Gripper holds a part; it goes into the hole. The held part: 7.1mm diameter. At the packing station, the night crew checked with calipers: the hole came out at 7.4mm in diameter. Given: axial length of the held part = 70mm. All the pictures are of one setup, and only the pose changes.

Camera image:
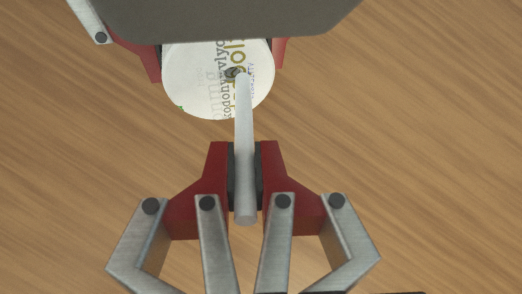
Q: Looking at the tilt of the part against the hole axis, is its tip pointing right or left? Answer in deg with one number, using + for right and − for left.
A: 9
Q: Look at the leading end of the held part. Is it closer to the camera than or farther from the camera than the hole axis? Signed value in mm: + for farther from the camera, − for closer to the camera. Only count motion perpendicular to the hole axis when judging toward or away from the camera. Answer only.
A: 2
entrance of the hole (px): (232, 75)
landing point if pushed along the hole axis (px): (242, 76)

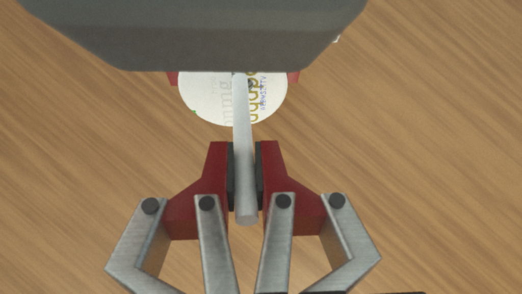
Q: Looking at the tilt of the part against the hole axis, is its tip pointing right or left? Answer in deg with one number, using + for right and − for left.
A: -1
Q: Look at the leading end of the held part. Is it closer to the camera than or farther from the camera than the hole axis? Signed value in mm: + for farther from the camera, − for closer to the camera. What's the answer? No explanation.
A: -4
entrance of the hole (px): (245, 86)
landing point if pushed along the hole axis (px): (239, 78)

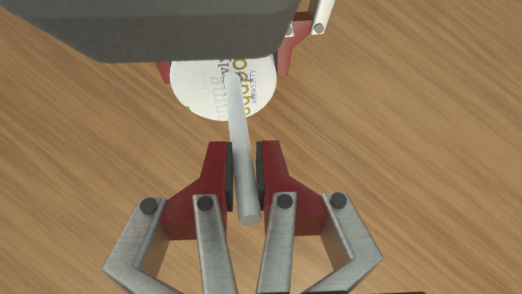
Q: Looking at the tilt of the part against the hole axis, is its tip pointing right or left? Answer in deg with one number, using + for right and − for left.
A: -4
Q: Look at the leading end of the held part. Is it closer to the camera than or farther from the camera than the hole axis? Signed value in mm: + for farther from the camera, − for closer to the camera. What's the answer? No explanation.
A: -5
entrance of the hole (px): (235, 80)
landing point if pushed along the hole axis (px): (231, 71)
